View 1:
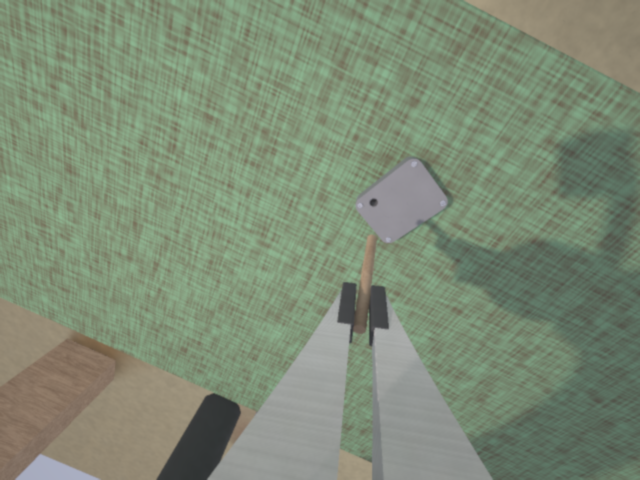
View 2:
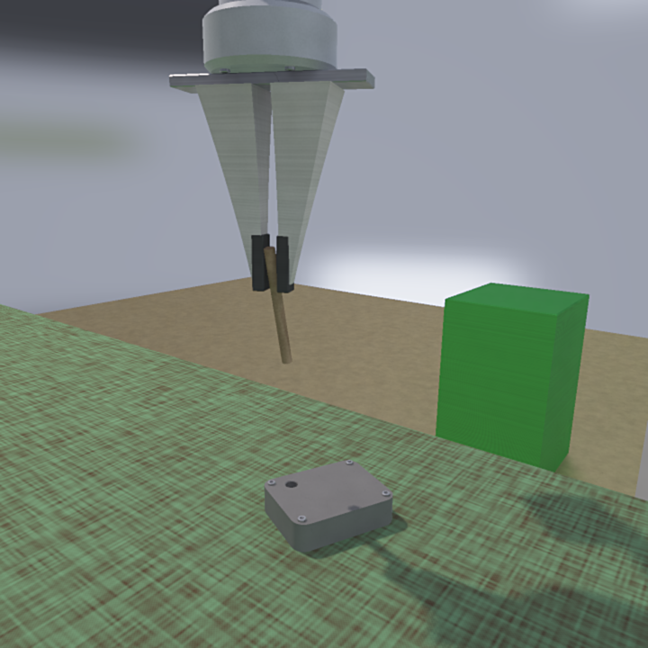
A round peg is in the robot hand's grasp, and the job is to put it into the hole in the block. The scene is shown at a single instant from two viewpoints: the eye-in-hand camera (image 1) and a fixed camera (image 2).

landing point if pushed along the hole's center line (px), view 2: (287, 484)
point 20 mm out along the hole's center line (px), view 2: (291, 456)
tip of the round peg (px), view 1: (372, 238)
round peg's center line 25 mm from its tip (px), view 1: (368, 262)

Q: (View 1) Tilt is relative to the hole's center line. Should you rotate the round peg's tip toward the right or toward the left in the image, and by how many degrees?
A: Toward the left, 6°

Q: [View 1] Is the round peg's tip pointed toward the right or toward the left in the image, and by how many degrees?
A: Toward the right, 6°
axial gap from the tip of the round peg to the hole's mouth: 84.0 mm
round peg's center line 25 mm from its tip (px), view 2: (281, 324)
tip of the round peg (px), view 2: (287, 361)
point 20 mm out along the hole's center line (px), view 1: (374, 208)
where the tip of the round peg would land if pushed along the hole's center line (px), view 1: (371, 203)

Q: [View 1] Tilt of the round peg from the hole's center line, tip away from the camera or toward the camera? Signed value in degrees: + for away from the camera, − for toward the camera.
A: -11

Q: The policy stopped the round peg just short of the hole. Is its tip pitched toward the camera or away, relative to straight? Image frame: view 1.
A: Its tip is pitched toward the camera.
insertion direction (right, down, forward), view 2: [-0.01, 0.97, 0.25]
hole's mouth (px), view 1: (373, 202)
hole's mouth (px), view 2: (291, 484)

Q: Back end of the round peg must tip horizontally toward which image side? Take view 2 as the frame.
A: Right

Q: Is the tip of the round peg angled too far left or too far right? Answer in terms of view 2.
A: Too far right

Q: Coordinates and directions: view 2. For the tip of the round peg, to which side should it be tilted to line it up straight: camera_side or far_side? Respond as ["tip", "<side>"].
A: ["tip", "camera_side"]

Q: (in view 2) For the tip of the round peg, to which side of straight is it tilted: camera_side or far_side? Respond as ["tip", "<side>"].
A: ["tip", "far_side"]

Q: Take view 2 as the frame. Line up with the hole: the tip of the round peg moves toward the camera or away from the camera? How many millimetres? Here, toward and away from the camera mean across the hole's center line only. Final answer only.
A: 0.2 mm away
